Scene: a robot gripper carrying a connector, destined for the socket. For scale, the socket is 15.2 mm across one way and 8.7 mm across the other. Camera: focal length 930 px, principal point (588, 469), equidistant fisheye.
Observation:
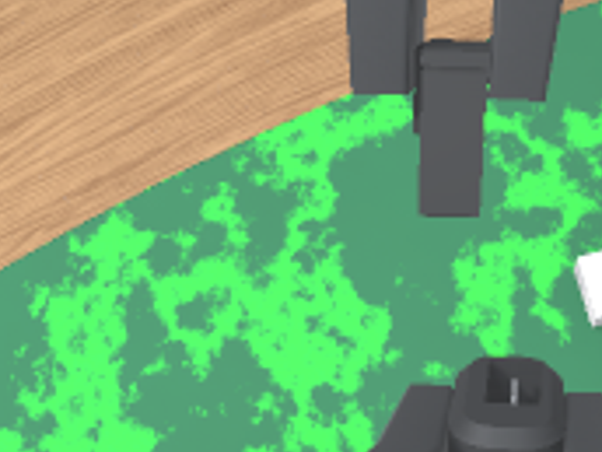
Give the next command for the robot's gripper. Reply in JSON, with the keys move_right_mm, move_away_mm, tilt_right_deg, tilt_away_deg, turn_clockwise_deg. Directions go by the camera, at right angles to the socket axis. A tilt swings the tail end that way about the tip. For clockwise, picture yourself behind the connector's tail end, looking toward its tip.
{"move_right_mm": 10.8, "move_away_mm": -1.1, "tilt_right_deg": 0, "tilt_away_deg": 0, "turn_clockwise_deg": 2}
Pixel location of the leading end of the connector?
(451, 203)
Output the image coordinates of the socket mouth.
(514, 381)
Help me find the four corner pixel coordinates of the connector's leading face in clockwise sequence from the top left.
(425, 189), (481, 191), (479, 218), (417, 216)
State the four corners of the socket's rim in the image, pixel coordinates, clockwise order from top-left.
(489, 359), (542, 362), (543, 405), (484, 402)
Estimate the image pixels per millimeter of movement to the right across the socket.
6.4
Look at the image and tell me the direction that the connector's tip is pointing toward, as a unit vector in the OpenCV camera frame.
[-0.09, 0.85, 0.52]
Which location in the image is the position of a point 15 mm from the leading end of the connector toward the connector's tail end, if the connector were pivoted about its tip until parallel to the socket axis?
(455, 101)
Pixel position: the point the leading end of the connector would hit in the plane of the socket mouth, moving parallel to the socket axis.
(446, 375)
